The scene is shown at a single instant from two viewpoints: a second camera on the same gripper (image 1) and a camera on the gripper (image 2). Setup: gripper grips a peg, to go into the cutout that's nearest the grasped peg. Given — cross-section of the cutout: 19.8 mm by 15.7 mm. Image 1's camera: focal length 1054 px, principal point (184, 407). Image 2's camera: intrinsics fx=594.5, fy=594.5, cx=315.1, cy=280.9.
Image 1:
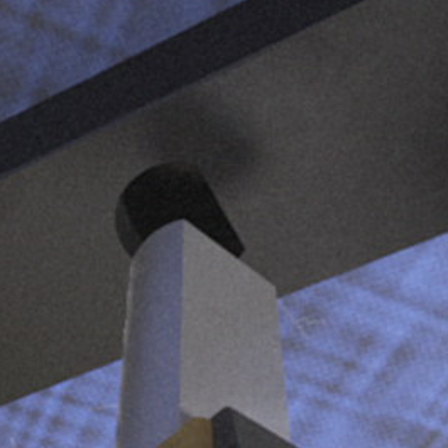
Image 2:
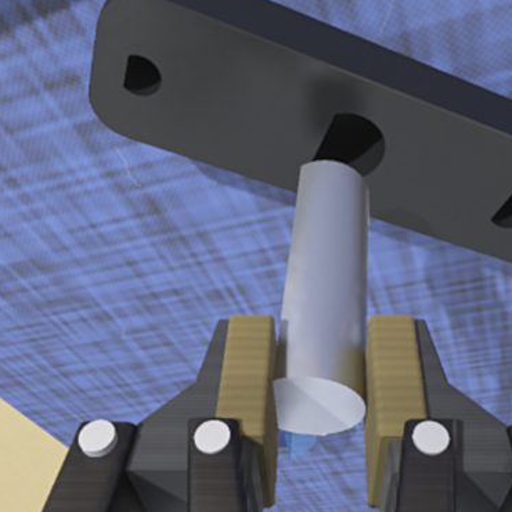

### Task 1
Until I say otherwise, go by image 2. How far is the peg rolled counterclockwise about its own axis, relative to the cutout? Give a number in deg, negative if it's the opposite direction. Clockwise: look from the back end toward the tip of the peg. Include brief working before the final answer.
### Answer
Across its tip, its midline runs from (293, 193) to (359, 196)
Matched to the cutout, that would run from (295, 184) to (356, 205)
So it's rolled about 22° counterclockwise
Answer: 22
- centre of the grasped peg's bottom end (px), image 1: (202, 281)
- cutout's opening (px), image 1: (184, 222)
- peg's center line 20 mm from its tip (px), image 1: (203, 381)
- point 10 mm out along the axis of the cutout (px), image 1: (181, 264)
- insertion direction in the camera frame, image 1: [0.03, -0.68, 0.73]
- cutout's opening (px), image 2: (344, 148)
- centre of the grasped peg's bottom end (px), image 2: (326, 195)
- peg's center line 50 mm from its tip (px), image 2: (309, 393)
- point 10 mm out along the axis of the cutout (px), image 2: (344, 175)
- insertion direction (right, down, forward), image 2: [0.03, -0.75, 0.66]
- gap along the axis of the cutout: 17.6 mm
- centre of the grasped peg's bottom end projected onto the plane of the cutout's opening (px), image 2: (327, 147)
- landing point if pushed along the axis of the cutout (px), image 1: (205, 205)
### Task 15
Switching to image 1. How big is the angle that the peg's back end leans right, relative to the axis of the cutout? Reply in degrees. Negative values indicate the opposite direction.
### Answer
1
